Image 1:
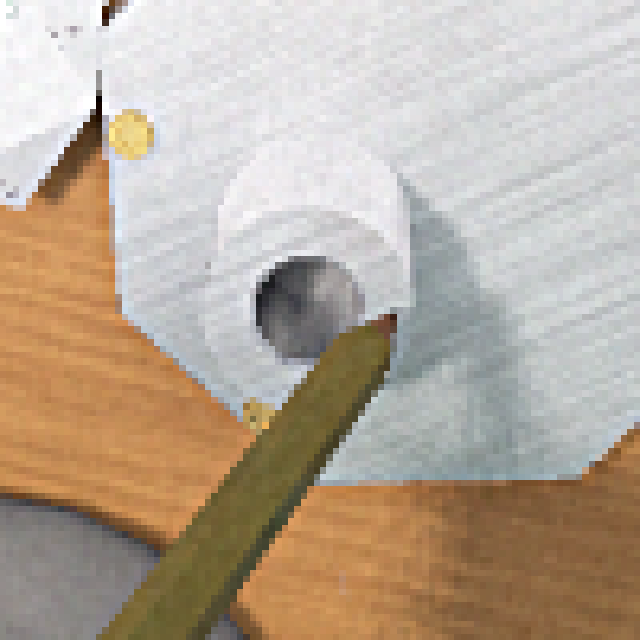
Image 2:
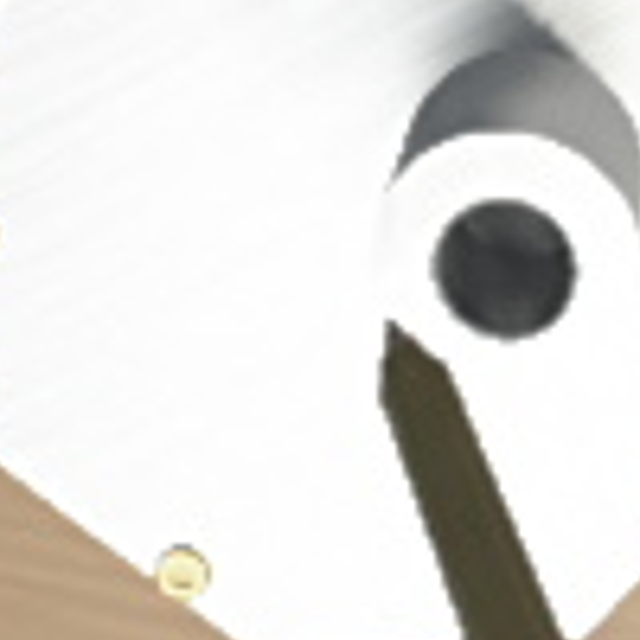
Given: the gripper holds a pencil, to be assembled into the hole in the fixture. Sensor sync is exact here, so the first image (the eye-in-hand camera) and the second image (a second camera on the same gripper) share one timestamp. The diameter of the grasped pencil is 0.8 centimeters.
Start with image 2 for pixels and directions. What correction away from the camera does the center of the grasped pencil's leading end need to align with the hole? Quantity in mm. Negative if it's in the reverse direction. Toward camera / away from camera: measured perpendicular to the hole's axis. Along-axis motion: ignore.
-6

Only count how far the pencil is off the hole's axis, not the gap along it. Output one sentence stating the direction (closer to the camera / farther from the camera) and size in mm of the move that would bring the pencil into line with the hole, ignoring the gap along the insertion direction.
Move it 6 mm closer to the camera.
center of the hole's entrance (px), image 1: (307, 312)
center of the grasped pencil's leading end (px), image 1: (395, 311)
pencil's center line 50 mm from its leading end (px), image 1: (303, 436)
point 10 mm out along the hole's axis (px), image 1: (305, 336)
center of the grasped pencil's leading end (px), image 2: (388, 317)
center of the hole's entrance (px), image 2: (505, 271)
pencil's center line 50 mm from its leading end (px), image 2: (457, 495)
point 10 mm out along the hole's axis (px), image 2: (499, 299)
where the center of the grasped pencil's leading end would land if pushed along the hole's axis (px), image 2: (395, 297)
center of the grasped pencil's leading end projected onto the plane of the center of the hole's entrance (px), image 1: (395, 295)
